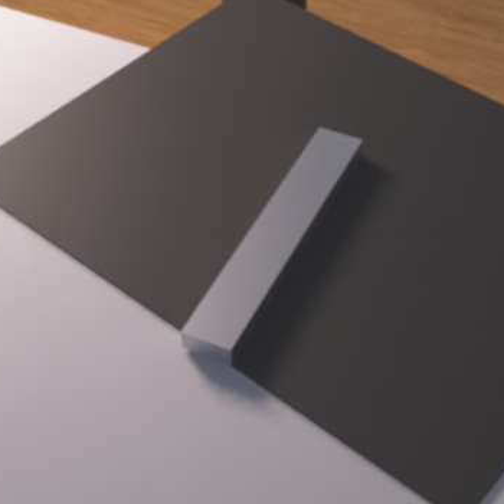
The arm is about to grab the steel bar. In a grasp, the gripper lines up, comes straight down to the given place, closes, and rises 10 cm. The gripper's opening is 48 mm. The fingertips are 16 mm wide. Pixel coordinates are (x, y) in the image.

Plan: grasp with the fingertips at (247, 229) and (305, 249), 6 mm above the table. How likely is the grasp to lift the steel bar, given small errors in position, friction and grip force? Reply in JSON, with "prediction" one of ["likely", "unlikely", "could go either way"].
{"prediction": "likely"}
